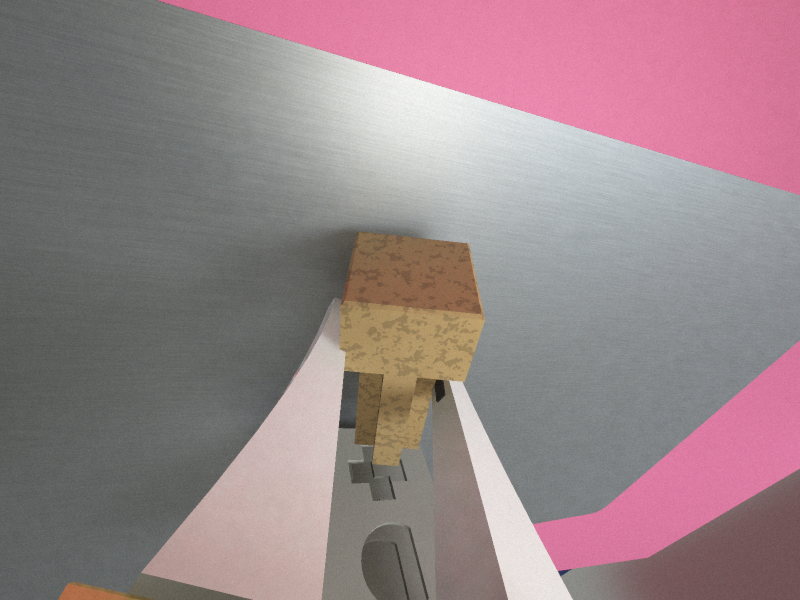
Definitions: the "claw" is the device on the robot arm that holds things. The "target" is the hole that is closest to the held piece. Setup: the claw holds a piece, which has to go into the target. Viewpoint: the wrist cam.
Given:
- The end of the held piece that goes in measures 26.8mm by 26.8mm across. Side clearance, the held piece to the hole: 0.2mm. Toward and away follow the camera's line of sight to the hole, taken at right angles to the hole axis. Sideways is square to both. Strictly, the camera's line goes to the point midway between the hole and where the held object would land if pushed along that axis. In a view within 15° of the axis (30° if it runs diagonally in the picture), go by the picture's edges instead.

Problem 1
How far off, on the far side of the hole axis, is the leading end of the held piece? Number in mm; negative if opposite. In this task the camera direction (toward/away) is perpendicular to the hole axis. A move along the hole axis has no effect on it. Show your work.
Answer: Tip at (386, 435), hole at (377, 470)
Gap along the axis ≈ 22.3 mm
Pushed straight in, it lands at (369, 464)
Its miss has a component of 0.0 px farther from the camera
Scale that way ≈ 1.85 px/mm
Offset = 0.0 / 1.85 = 0.0 mm
Final answer: 0.0

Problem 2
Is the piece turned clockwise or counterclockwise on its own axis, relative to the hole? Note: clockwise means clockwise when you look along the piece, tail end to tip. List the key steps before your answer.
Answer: Across its tip, its midline runs from (355, 432) to (417, 438)
Matched to the hole, that would run from (356, 440) to (416, 430)
So it's rolled about 16° clockwise
Final answer: clockwise

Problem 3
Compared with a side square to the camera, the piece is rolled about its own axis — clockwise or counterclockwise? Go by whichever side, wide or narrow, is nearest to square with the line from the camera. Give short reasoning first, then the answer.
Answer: Across its tip, its midline runs from (355, 432) to (417, 438)
Square to the camera, that would run from (356, 430) to (417, 440)
So it's rolled about 5° counterclockwise
Final answer: counterclockwise

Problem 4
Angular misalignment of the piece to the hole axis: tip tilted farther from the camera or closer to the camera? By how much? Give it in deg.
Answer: 12° farther

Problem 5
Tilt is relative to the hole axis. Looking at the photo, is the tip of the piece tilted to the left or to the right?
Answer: To the right.

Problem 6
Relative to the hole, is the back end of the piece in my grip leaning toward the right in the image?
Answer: No
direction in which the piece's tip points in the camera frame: [-0.11, 0.77, 0.63]
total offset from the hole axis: 4.9 mm
